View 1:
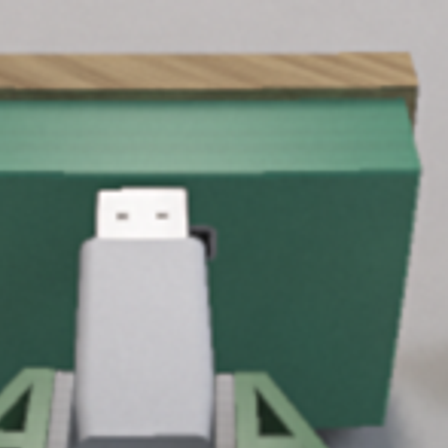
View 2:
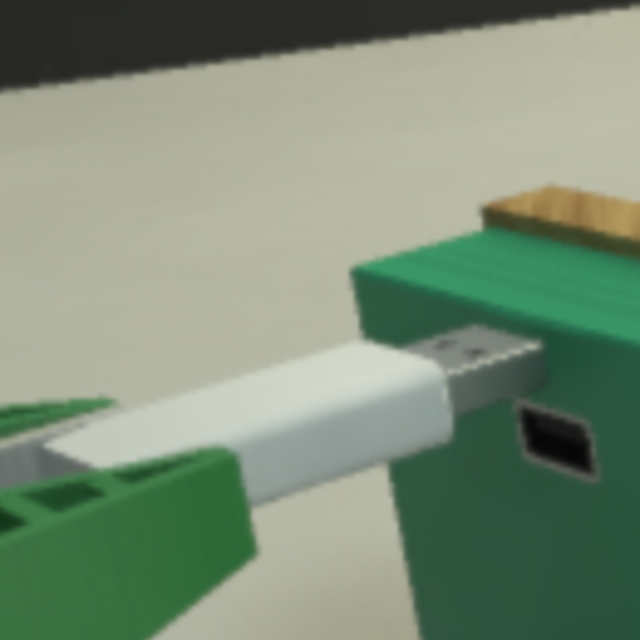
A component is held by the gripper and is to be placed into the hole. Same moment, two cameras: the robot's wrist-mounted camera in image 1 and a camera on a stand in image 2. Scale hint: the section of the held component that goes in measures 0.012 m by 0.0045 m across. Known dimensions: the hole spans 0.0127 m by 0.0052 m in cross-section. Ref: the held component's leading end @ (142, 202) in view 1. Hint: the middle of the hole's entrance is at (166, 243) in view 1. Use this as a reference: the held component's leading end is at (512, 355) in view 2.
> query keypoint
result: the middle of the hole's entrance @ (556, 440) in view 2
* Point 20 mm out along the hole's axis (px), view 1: (163, 342)
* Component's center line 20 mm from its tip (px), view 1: (143, 301)
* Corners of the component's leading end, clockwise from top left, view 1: (98, 190), (185, 189), (185, 214), (99, 215)
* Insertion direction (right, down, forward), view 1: [0.02, -0.44, 0.90]
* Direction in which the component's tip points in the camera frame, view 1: [-0.02, -0.43, 0.90]
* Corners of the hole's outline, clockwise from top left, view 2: (517, 404), (587, 426), (596, 477), (526, 453)
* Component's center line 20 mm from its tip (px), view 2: (333, 413)
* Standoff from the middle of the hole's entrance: 1 mm
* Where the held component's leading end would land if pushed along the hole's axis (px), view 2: (524, 351)
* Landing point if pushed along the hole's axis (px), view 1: (142, 196)
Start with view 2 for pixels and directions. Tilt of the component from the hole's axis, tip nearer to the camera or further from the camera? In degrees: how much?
Further, 2 degrees
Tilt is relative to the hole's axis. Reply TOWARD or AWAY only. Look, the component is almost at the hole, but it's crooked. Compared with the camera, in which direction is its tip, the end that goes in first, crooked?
AWAY
